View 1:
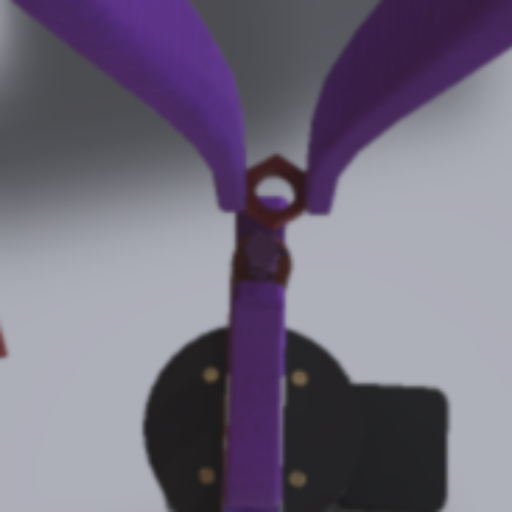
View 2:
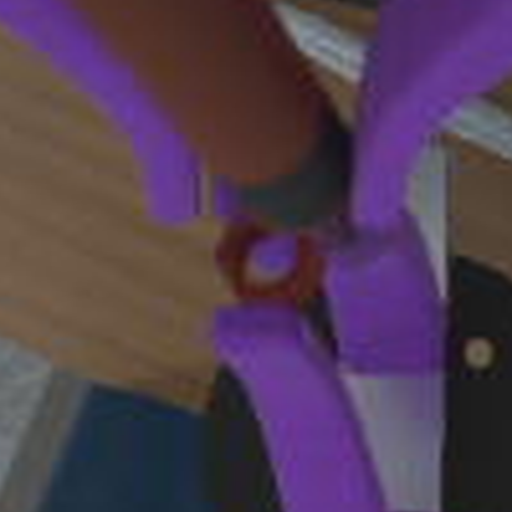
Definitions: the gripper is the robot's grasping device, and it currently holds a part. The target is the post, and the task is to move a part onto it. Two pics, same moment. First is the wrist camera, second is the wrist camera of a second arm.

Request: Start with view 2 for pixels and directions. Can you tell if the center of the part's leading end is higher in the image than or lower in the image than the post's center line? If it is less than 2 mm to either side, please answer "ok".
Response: ok
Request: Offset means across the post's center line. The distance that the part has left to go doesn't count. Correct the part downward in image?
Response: No
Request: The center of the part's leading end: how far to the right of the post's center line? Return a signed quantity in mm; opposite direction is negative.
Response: -8.1
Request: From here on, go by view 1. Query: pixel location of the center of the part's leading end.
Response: [274, 197]
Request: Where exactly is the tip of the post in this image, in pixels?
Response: [262, 249]
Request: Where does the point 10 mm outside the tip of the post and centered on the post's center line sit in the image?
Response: [263, 237]
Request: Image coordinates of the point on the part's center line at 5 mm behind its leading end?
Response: [276, 188]
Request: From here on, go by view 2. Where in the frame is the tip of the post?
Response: [336, 223]
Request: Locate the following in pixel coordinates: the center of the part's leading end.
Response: [264, 251]
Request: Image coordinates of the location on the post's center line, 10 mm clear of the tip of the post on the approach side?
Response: [358, 252]
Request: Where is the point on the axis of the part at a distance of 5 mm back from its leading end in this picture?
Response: [275, 267]
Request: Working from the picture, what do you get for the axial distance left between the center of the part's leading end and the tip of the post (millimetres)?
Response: 2.3 mm
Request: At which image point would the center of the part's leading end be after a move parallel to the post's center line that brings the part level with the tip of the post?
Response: [257, 244]
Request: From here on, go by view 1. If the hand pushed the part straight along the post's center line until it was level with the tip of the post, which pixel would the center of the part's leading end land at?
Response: [273, 200]
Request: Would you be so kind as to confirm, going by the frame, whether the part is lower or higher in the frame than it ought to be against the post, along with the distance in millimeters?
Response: Higher, 8.0 mm
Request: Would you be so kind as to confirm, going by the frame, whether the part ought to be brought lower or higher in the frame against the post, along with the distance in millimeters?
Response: Lower, 8.0 mm
